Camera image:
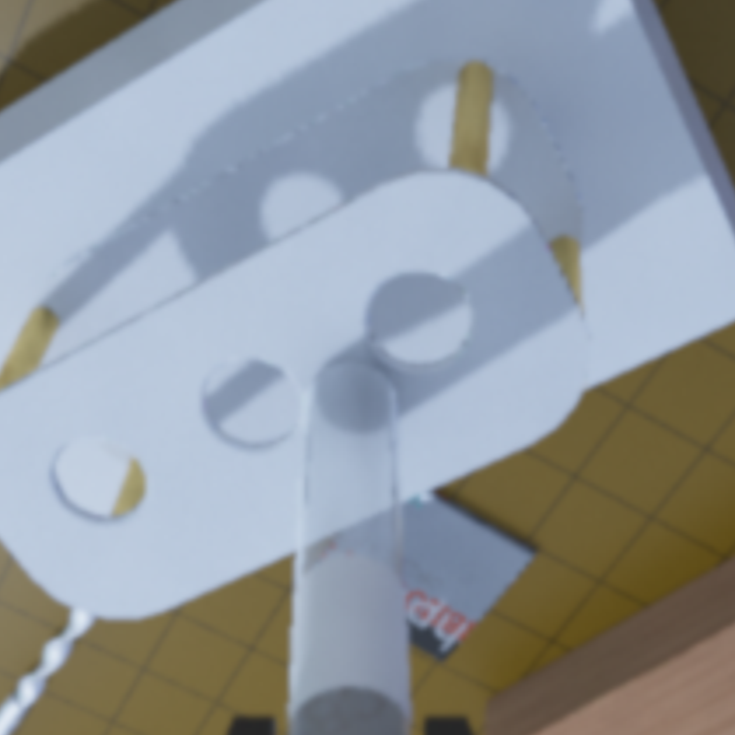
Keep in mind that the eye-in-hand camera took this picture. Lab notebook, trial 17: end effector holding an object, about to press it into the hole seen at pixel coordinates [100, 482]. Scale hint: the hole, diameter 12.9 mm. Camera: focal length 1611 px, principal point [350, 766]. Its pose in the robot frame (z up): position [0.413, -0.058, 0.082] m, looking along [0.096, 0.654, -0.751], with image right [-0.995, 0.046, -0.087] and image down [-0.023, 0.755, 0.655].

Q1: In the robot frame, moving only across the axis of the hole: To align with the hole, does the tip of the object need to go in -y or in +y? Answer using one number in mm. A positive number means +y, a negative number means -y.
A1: 12.6
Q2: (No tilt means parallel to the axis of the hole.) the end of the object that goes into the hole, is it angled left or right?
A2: left
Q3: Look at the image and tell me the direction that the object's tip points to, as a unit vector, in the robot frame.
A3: [0.09, 0.00, -1.00]
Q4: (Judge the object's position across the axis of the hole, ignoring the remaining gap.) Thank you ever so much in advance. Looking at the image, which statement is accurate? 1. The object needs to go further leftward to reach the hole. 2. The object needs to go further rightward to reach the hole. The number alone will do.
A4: 1
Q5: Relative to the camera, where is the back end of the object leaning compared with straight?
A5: Toward the camera
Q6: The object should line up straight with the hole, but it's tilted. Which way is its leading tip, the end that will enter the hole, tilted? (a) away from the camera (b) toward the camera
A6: a
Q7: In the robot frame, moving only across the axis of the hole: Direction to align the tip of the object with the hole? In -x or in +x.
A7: +x
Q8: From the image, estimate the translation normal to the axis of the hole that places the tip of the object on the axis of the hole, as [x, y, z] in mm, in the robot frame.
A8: [34.8, 12.6, 0.0]
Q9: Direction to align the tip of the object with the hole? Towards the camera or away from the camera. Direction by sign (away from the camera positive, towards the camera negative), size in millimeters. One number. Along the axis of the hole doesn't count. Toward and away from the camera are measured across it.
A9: 23.6
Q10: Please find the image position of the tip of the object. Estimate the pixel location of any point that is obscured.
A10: [350, 400]
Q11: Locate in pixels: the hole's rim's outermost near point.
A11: [109, 442]
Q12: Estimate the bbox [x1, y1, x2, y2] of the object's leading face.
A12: [308, 362, 391, 437]
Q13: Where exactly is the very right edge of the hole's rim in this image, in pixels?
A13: [145, 496]
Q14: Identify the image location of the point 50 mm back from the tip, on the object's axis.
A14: [350, 631]
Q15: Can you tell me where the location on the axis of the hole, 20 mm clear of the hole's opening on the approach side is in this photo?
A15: [68, 564]
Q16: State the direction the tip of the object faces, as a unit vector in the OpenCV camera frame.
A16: [0.00, -0.66, 0.75]
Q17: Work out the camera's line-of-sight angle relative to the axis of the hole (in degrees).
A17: 34°
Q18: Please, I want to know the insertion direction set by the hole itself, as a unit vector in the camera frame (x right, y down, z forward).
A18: [0.09, -0.66, 0.75]
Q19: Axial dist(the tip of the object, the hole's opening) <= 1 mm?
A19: Yes
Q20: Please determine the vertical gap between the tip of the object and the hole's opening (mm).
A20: 0.6 mm
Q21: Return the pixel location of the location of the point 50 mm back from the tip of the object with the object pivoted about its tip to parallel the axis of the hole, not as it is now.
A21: [308, 631]
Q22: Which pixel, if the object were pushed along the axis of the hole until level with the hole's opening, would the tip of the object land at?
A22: [350, 398]
